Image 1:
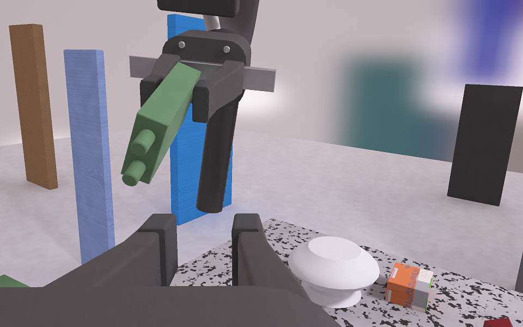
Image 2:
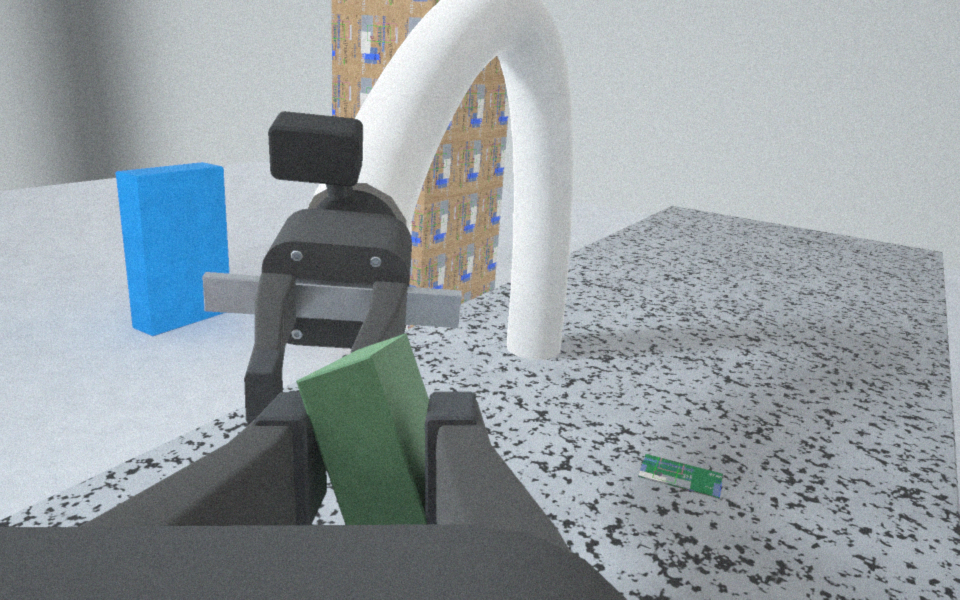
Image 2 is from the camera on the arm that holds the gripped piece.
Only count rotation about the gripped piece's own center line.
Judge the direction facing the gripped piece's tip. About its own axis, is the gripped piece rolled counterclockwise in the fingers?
No
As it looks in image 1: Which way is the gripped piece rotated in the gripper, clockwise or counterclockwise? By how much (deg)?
19° clockwise
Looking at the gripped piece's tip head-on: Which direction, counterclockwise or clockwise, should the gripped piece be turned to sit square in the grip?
Counterclockwise
